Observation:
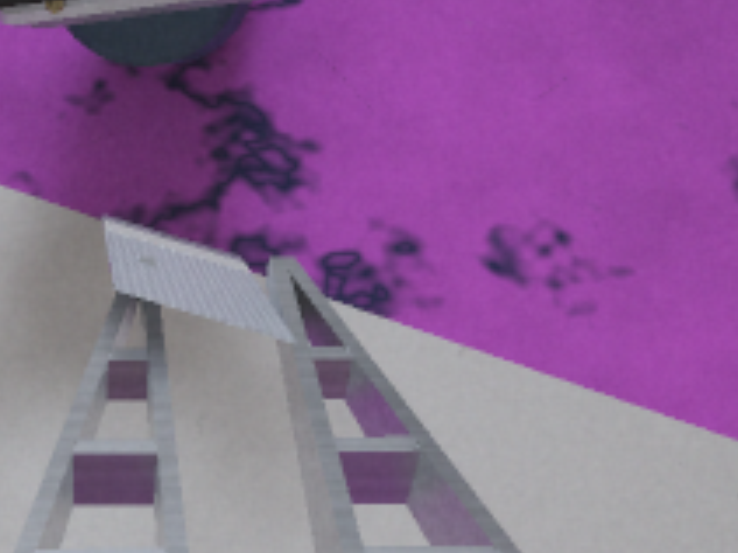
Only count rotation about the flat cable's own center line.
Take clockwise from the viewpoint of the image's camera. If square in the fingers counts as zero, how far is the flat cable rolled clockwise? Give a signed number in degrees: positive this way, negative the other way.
17.5
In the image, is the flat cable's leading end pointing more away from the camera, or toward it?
Away
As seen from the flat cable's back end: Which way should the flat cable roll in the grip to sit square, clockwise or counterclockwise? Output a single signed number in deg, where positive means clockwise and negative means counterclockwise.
-17.5
